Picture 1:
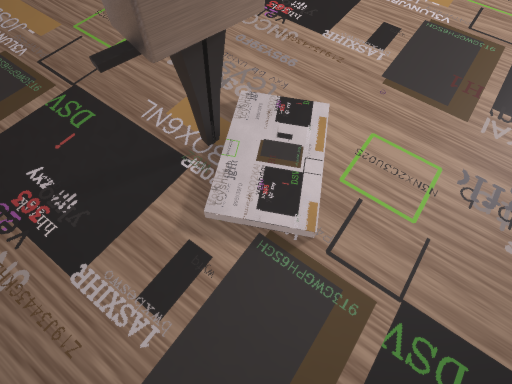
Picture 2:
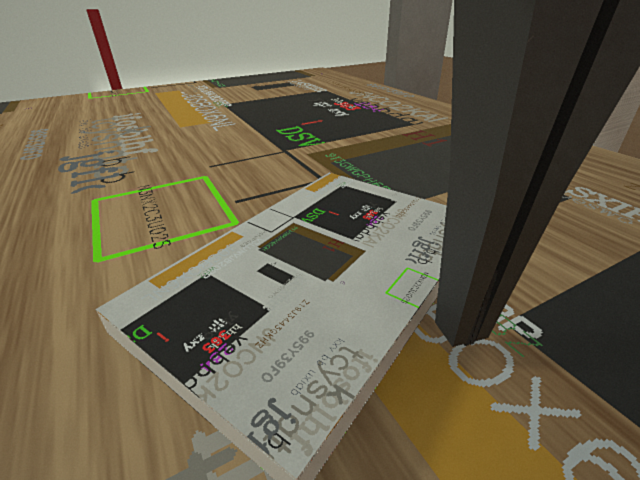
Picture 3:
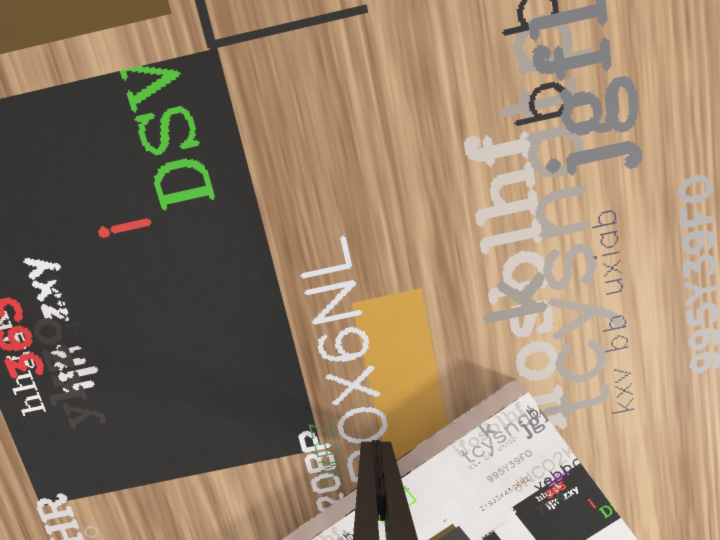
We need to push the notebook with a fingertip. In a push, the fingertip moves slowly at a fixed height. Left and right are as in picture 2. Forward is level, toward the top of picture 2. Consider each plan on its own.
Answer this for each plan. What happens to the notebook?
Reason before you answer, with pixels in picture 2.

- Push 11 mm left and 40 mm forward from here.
Center of mass: (320, 266)
Path: (459, 333) to (406, 263)
Looking along the push, its line passes 36 mm right of the center of mass.
Pushing on the right turns it counterclockwise.
Answer: It slides, and turns counterclockwise by about 15° (seen from above).

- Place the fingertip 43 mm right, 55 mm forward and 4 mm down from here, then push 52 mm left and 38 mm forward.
Center of mass: (320, 266)
Path: (512, 249) to (391, 211)
Looking along the push, its line passes 66 mm right of the center of mass.
Pushing on the right turns it counterclockwise.
Answer: It slides, and turns counterclockwise by about 25° (seen from above).
